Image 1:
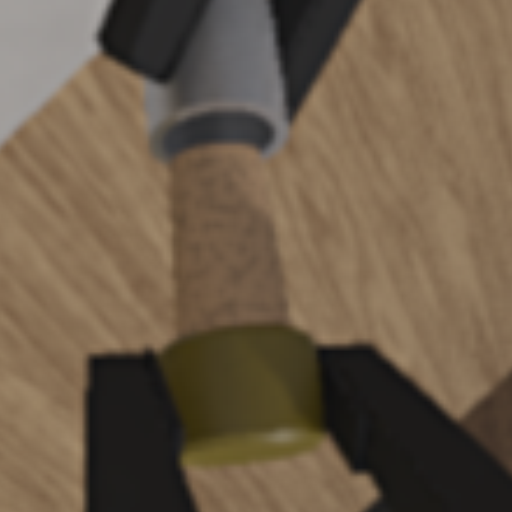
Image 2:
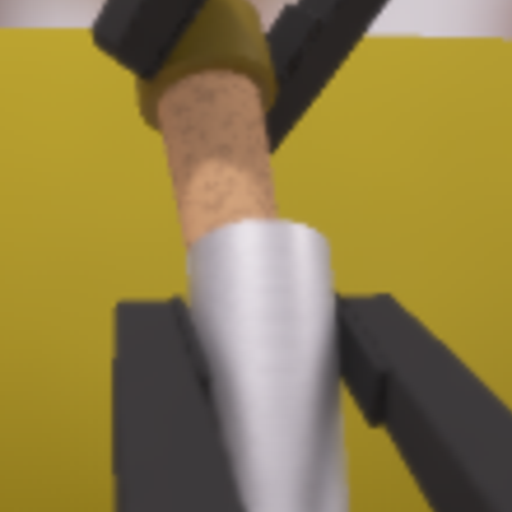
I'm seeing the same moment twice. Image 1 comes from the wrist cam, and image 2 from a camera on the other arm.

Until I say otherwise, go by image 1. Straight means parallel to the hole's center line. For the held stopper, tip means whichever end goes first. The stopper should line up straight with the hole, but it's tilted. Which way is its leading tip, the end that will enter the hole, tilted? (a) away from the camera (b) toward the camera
b
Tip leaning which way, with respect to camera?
Toward the camera.
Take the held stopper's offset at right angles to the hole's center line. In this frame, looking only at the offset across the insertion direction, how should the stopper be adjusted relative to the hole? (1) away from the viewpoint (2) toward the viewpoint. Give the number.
2
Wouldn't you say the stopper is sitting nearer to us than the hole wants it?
No
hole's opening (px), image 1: (218, 139)
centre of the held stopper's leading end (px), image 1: (215, 163)
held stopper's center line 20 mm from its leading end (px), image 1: (230, 304)
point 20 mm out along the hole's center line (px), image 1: (233, 276)
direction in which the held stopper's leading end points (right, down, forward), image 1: [-0.04, -0.91, 0.41]
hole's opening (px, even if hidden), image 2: (258, 255)
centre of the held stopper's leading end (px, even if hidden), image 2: (234, 253)
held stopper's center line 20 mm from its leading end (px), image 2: (214, 133)
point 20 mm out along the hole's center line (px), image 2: (249, 129)
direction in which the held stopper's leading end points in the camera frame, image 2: [0.04, 0.79, -0.62]
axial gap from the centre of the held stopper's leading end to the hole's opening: 1.6 mm
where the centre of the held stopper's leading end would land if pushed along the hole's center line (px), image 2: (235, 263)
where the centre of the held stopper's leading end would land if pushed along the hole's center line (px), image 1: (214, 152)
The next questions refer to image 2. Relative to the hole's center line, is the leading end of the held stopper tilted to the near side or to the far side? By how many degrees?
1° to the near side
